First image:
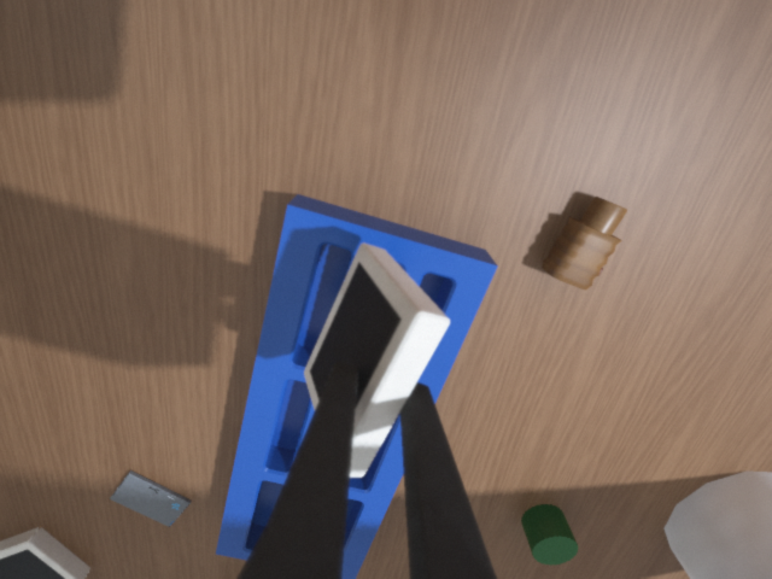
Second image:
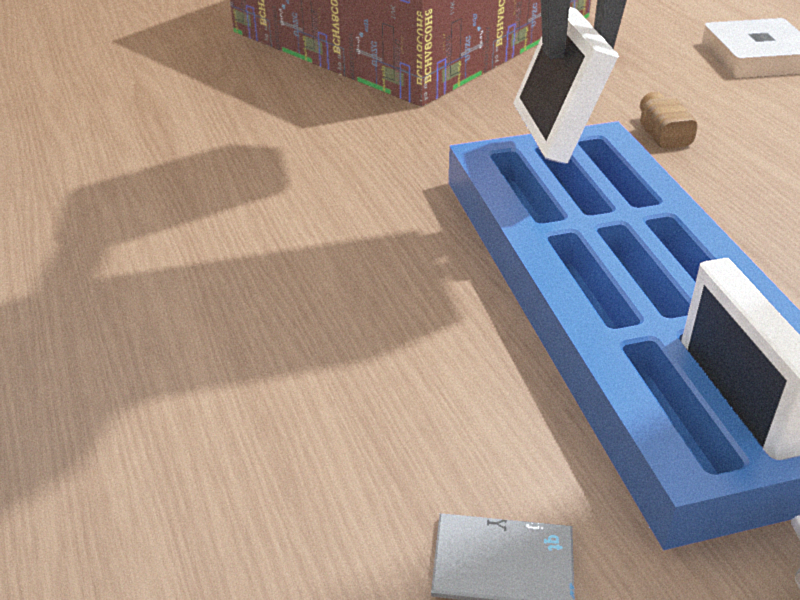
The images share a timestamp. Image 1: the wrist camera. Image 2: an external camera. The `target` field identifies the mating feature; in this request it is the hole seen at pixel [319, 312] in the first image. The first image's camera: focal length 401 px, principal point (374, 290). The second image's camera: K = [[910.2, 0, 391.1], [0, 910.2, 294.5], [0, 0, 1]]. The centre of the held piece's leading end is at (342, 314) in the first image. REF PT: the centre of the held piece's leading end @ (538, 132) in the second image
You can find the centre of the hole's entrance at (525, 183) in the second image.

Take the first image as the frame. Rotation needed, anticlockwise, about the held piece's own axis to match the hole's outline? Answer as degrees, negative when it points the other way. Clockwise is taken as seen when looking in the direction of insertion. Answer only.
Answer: 8.2

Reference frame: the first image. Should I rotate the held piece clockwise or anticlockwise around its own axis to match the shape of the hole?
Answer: anticlockwise

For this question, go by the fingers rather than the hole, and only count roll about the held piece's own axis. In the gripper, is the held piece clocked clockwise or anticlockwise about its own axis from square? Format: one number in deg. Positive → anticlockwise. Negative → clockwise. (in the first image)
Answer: -7.0

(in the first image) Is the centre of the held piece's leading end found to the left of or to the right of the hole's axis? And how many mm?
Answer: 8.4 mm right

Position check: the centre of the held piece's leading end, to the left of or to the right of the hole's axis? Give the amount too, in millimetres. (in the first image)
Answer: 8.4 mm right

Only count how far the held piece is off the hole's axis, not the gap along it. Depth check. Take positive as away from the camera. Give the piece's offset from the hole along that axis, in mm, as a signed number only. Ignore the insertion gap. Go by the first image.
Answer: -10.2
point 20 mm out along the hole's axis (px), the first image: (311, 339)
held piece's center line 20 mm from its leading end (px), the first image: (359, 347)
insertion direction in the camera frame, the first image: [0.02, -0.41, 0.91]
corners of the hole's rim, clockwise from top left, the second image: (489, 152), (515, 148), (567, 218), (537, 222)
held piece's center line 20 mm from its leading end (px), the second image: (558, 87)
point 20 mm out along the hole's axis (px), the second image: (529, 139)
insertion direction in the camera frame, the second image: [0.01, 0.78, 0.63]
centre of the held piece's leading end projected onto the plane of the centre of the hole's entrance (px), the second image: (534, 167)
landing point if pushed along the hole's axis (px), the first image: (346, 294)

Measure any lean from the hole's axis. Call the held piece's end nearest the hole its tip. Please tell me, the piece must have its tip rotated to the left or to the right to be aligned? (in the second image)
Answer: To the right.

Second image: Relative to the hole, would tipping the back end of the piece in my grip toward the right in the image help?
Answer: No
